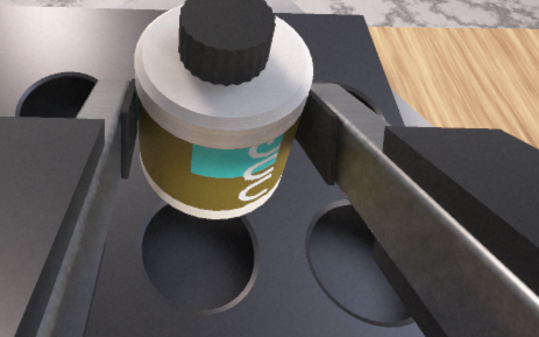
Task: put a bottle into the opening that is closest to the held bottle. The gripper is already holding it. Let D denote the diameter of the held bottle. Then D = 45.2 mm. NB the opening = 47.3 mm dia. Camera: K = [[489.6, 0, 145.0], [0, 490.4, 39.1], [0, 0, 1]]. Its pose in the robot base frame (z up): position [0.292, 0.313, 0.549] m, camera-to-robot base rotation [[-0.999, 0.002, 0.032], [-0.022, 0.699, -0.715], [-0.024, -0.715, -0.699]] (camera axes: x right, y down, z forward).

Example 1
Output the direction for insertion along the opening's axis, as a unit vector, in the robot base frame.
[0.00, 0.00, -1.00]
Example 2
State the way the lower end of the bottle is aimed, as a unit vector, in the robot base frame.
[0.00, 0.00, -1.00]
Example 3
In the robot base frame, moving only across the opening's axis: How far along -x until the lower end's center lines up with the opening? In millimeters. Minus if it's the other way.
-0.5
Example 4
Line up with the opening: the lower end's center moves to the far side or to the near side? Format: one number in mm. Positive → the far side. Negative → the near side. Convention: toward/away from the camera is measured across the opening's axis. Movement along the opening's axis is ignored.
-1.0
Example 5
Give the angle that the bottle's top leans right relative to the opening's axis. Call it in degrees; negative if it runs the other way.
0
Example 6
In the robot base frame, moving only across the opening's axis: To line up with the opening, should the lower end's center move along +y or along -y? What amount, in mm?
+y, 0.9 mm
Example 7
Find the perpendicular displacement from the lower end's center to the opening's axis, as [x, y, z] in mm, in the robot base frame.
[0.5, 0.9, 0.0]
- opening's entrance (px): [197, 247]
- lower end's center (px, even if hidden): [210, 154]
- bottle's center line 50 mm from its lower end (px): [223, 44]
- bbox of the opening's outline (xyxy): [141, 195, 254, 309]
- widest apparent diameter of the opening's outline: 117 px
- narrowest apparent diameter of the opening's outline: 109 px
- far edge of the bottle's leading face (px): [216, 104]
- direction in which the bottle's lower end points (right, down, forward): [0.02, 0.71, 0.70]
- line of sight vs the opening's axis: 23 degrees
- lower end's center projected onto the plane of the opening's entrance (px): [198, 245]
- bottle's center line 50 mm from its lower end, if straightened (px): [223, 43]
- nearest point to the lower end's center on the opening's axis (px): [208, 156]
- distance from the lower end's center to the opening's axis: 1.1 mm
